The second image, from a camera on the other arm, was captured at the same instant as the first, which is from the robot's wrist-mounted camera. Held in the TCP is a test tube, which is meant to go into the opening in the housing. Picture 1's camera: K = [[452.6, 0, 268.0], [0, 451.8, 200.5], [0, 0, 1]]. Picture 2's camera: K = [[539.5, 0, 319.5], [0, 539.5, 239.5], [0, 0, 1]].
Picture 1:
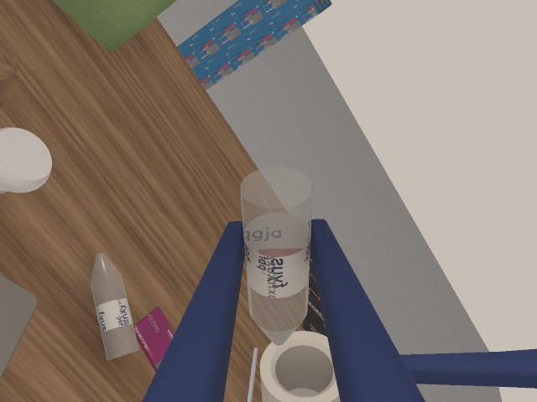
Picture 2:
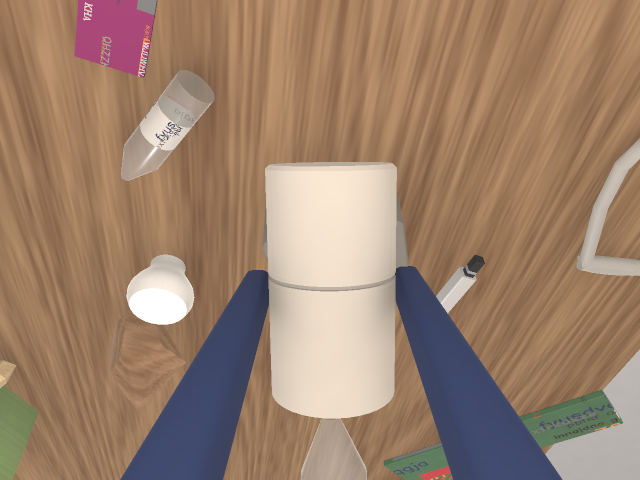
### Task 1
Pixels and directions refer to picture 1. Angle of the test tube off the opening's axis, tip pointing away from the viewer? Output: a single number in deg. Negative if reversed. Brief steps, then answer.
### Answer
Tip at (278, 339)
50 mm back along its center line: (276, 196)
If it were straight, that would be at (274, 191)
The difference has a component of 5.3 px toward the viewer
At about 2.55 px/mm, that's 5.3 / 2.55 = 2.1 mm
Its rear end leans asin(2.1 / 50) = 2° that way, so its tip points away from the viewer
=> 2
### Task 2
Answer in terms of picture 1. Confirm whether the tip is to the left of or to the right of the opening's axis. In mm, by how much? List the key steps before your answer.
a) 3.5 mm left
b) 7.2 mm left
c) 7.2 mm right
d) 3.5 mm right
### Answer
Tip at (278, 339), opening at (304, 366)
Gap along the axis ≈ 10.2 mm
Pushed straight in, it lands at (279, 362)
Its miss has a component of 24.7 px to the left
Scale that way ≈ 3.43 px/mm
Offset = 24.7 / 3.43 = 7.2 mm
=> b
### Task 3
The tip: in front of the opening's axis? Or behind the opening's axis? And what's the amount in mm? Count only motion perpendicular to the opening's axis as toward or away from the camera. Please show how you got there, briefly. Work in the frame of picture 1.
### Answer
Picture 1: tip at (278, 339), opening at (304, 366)
Picture 2: tip at (330, 416), opening at (332, 388)
Let g be the gap along the axis, d the offset away from picture 1's camera, and s the offset to the right in picture 1
s ≈ -7.2 mm
In picture 1 it looks 6.7 mm out along the axis: 0.58 g + 0.81 d + 0.04 s = 6.7
In picture 2 it looks 6.1 mm out along the axis: 0.9 g - 0.04 d + 0.43 s = 6.1
Solving: g = 10.3 mm, d = 1.3 mm
=> Behind, 1.3 mm
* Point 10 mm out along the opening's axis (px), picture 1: (304, 344)
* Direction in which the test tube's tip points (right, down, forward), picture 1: [0.02, 0.80, 0.60]
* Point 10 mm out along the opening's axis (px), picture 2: (333, 431)
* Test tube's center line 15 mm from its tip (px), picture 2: (333, 476)
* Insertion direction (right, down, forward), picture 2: [-0.01, -0.98, -0.17]
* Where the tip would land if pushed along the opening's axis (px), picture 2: (330, 373)
